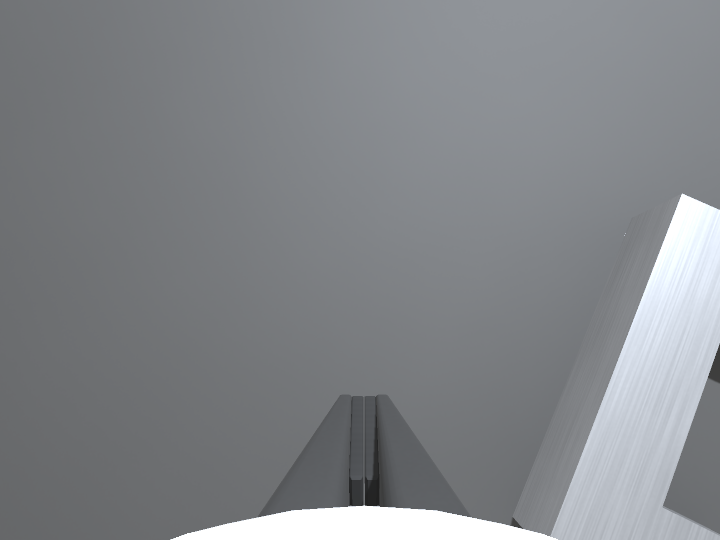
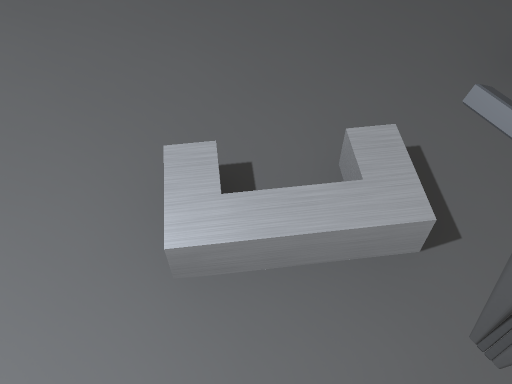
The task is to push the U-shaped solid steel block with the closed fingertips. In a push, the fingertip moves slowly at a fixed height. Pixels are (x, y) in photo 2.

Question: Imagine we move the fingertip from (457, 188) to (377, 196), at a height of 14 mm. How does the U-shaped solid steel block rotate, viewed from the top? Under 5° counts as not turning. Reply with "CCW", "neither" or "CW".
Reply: neither
